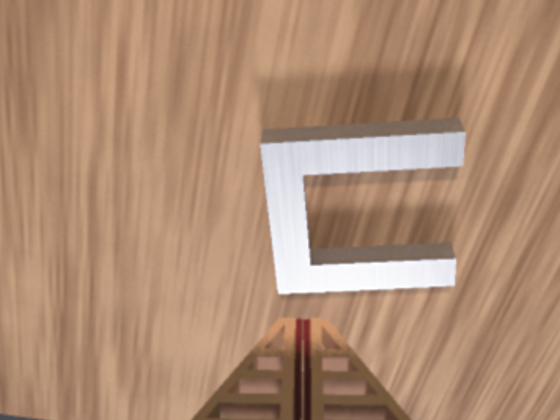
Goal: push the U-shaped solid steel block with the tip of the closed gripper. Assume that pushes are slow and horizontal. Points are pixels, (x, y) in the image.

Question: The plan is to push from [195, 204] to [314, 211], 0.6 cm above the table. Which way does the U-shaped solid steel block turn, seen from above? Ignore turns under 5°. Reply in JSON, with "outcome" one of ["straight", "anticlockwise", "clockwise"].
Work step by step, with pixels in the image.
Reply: In the image, it goes mostly right.
The center of mass is at [345, 212].
The push's line passes through the center of mass.
Pushing right, through the center of mass, slides it with almost no turn.
Answer: {"outcome": "straight"}
